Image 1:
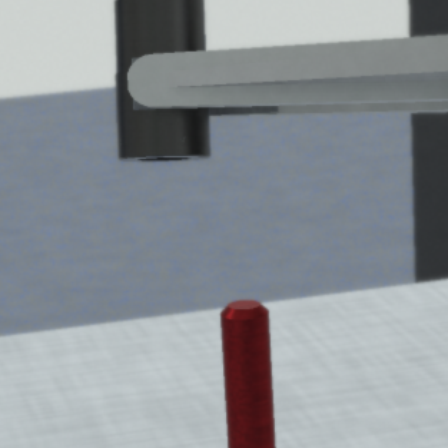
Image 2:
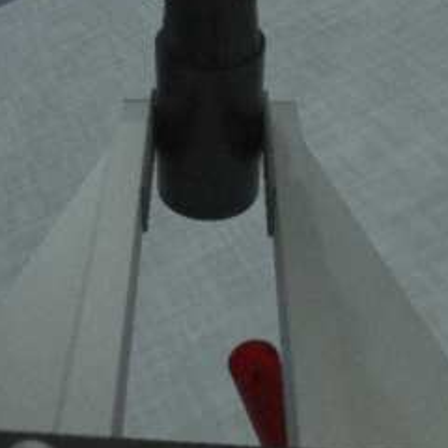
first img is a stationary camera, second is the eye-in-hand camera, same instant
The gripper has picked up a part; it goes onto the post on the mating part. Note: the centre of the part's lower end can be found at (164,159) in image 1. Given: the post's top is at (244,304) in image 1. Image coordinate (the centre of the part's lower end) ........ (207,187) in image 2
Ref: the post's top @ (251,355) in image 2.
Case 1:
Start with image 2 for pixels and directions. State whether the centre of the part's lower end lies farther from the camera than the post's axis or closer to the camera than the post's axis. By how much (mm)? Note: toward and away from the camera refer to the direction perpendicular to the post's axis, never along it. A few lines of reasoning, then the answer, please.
Image 2: bottom at (207,187), post at (251,355)
Image 1: bottom at (164,159), post at (244,304)
Let g be the gap along the axis, d the offset away from image 2's camera, and s the offset to the right in image 2
s ≈ 3.7 mm
In image 2 it looks 29.7 mm out along the axis: 0.63 g + 0.78 d - 0.01 s = 29.7
In image 1 it looks 29.5 mm out along the axis: 0.96 g - 0.03 d + 0.29 s = 29.5
Solving: g = 30.0 mm, d = 13.9 mm
So: 13.9 mm farther
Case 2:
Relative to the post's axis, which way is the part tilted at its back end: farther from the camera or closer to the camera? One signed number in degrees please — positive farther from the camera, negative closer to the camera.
-3
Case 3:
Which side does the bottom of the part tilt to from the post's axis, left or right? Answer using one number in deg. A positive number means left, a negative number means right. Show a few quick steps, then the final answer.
Bottom at (207,187)
30 mm back along its center line: (209,46)
If it were straight, that would be at (157,54)
The difference has a component of 51.1 px right
At about 6.17 px/mm, that's 51.1 / 6.17 = 8.3 mm
Its back end leans asin(8.3 / 30) = 16° that way, so its bottom points left
So: 16
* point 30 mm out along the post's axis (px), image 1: (236,158)
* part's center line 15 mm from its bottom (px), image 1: (161,82)
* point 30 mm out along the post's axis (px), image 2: (207,245)
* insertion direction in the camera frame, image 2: [0.33, 0.78, 0.52]
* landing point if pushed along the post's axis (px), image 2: (248,296)
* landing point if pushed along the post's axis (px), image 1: (174,305)
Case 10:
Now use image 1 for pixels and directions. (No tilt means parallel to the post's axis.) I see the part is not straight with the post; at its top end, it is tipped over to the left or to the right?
It is tipped to the right.
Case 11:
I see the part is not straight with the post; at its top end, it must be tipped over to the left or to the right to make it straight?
It must be tipped to the left.
